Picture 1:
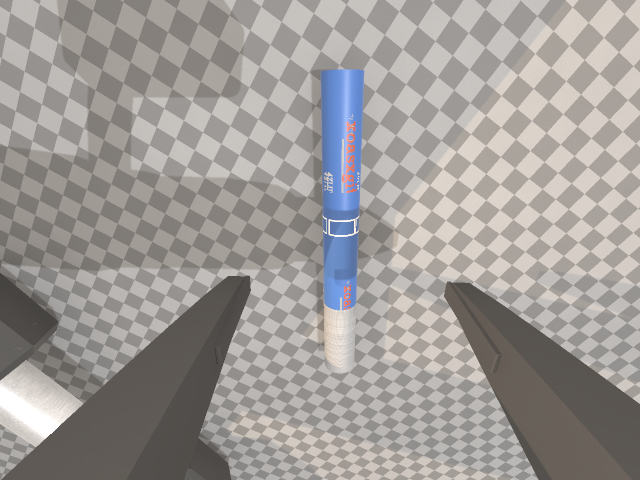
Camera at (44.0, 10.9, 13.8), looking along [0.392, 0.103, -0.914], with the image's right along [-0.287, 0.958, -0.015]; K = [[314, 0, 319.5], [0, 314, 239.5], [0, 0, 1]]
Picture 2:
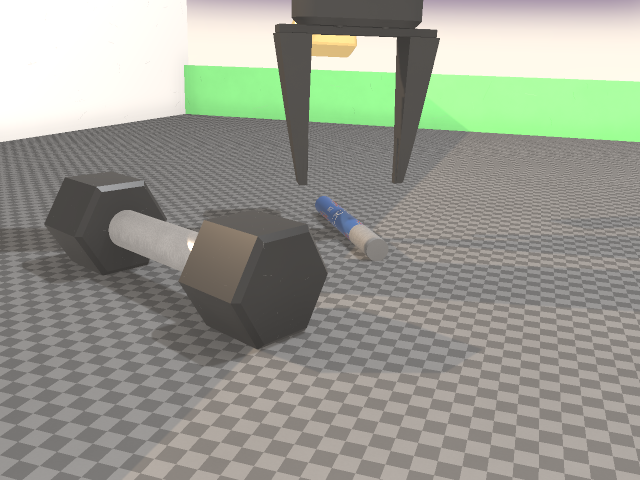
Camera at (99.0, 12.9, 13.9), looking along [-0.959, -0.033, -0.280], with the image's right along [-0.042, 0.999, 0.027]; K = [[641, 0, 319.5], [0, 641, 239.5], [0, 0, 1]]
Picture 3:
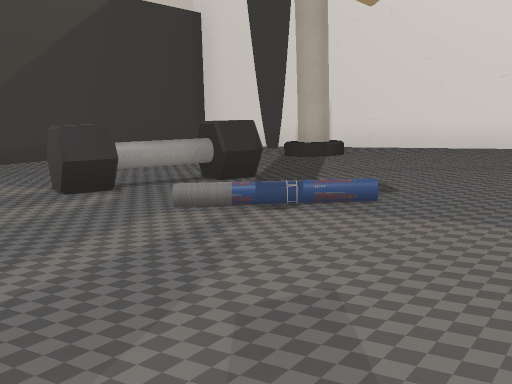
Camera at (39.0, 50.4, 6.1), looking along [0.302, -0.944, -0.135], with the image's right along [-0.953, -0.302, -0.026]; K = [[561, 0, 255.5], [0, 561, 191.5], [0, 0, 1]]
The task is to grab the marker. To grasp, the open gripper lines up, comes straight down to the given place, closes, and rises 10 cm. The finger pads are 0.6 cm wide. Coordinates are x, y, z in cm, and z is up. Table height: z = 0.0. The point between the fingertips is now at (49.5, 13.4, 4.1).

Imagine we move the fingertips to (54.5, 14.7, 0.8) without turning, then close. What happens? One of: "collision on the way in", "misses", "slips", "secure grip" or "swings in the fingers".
secure grip

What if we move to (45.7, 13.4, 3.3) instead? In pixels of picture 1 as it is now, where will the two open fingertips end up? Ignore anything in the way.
(278, 176) and (487, 182)

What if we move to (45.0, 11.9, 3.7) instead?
(234, 143) and (459, 149)

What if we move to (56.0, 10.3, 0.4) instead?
(184, 329) and (313, 333)

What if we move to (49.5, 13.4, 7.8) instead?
(218, 360) and (496, 369)

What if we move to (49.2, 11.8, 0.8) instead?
(231, 227) and (388, 232)
